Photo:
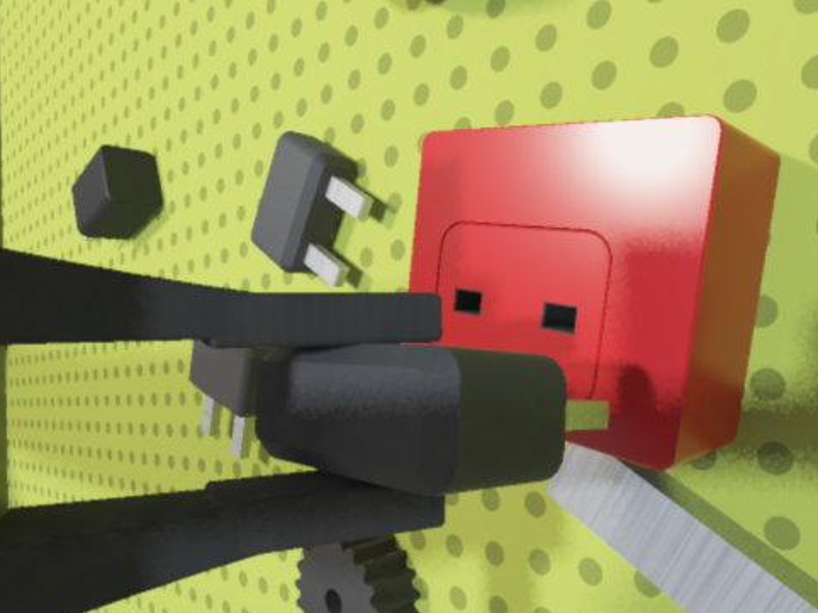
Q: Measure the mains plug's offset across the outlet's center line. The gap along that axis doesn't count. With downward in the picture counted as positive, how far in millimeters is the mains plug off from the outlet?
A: +17.9 mm

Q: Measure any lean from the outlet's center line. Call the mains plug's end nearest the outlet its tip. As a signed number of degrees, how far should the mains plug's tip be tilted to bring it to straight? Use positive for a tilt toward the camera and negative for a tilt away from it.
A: -2°

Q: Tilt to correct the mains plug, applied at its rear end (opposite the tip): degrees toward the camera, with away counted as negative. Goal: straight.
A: 2°

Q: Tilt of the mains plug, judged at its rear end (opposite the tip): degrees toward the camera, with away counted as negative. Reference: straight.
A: -2°

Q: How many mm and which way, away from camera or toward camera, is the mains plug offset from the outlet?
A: 11.7 mm toward the camera.

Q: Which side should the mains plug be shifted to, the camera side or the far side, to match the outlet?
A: The far side, 11.7 mm.

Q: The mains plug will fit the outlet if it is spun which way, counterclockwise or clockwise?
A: clockwise

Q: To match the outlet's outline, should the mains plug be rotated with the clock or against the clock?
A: with

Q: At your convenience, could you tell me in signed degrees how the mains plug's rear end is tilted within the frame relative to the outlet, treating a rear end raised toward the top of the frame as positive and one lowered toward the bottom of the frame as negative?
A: +6°

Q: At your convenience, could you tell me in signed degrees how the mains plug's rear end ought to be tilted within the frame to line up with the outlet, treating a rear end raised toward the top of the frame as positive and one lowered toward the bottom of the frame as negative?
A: -6°

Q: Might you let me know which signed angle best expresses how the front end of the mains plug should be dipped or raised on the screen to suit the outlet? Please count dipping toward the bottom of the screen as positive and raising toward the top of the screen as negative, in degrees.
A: -6°
